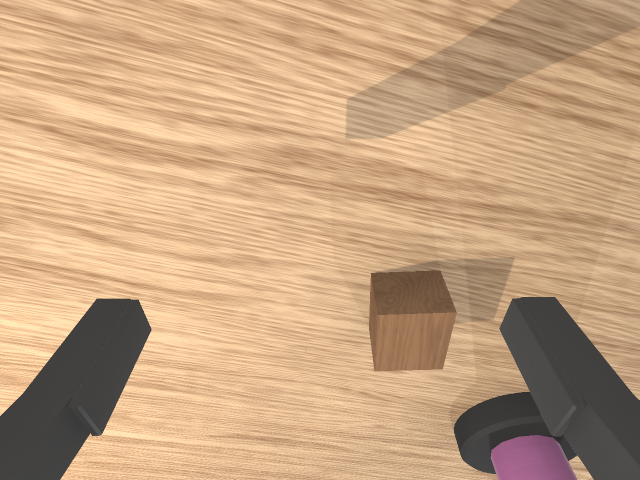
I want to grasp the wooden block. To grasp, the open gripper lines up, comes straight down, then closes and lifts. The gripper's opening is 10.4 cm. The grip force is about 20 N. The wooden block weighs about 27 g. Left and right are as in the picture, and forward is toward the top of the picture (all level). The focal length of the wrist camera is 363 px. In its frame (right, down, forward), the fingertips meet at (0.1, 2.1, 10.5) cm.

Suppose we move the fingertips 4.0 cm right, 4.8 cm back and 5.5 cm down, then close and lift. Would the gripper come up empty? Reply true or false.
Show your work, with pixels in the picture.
Open fingertips: (299, 296) and (512, 295)
Their height above the table: 1.6 cm
Way in: clear.
The fingers overlap it by 1.3 cm from their tips.
Width at the pads: 3.5 cm
Once gripped, the pads press on it head-on.
Weight: about 27 g
Center of mass: (407, 321), 2.0 cm horizontally from the middle of where it's gripped
The pads can hold that.
Answer: false
